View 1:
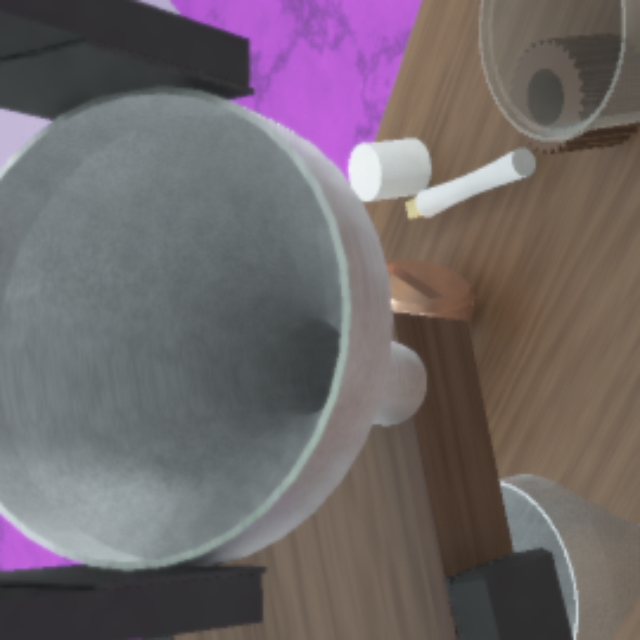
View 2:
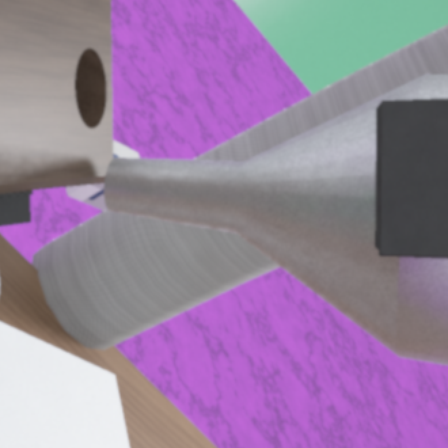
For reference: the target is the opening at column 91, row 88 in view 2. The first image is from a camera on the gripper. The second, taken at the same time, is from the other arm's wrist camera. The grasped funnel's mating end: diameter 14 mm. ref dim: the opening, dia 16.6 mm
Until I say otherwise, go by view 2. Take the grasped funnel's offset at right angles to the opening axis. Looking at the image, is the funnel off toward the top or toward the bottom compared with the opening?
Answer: It's off toward the bottom of the image.

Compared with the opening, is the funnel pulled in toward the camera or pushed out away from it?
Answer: Pushed out

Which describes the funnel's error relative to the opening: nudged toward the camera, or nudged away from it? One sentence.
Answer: It's nudged away from the camera.

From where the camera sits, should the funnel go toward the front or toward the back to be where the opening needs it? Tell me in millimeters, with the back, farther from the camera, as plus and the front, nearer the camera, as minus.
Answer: -2.3 mm

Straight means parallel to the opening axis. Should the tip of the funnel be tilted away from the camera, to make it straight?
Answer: Yes

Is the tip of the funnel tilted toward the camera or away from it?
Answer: toward

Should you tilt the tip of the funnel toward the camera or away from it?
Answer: away

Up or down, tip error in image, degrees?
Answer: Up 5°

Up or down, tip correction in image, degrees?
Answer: Down 5°

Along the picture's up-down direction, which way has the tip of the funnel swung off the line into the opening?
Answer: Upward
